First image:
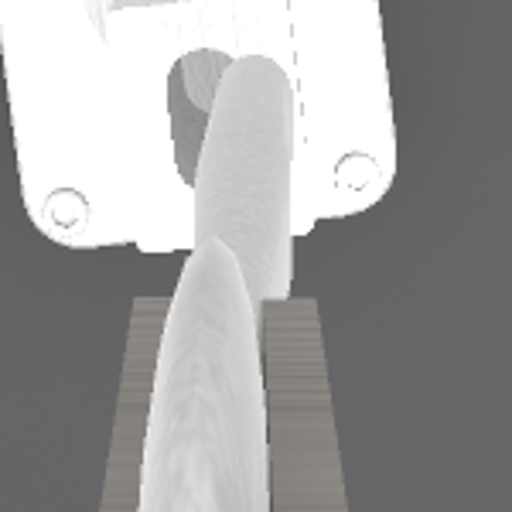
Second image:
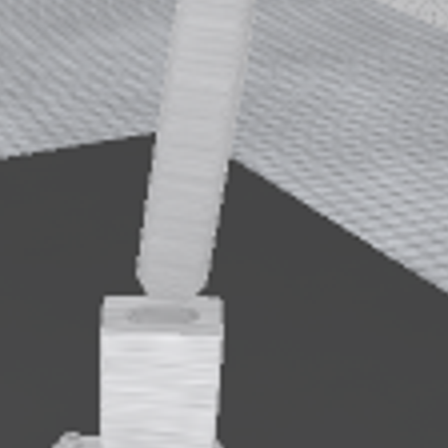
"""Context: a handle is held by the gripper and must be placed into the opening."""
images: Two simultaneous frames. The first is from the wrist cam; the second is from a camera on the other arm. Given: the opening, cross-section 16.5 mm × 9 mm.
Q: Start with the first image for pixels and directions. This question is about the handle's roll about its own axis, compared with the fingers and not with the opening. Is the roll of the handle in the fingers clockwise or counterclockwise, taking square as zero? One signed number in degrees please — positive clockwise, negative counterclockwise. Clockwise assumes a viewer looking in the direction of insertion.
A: 0

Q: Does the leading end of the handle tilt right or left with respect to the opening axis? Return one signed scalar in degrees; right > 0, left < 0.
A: 1

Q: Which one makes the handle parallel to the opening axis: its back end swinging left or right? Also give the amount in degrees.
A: Right, 1°

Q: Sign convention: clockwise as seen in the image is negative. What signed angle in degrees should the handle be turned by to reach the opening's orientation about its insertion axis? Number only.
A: 8

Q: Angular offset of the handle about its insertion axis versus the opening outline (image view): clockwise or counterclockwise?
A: clockwise

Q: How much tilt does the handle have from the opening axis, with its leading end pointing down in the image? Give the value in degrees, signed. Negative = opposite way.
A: 6

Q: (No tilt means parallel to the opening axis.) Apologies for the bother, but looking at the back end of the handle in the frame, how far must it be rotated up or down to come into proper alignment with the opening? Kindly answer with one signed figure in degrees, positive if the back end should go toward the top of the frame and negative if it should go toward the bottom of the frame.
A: -6°

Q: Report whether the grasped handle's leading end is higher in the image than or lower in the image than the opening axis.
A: Higher

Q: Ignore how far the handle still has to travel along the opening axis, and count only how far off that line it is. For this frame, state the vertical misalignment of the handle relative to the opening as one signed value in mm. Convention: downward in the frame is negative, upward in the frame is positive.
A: +2 mm
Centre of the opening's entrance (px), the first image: x=210, y=122
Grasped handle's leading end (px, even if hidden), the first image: x=255, y=122
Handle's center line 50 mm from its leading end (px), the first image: x=244, y=216
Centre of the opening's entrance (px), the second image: x=161, y=315
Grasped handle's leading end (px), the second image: x=168, y=296
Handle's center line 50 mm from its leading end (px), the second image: x=207, y=57
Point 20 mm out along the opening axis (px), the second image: x=165, y=230
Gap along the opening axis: 7 mm
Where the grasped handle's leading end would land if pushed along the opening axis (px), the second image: x=167, y=325
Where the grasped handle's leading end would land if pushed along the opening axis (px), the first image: x=255, y=106

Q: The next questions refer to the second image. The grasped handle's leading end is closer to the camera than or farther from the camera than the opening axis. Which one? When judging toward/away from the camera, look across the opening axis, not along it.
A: Closer

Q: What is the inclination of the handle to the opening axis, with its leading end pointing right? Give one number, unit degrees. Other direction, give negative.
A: -6
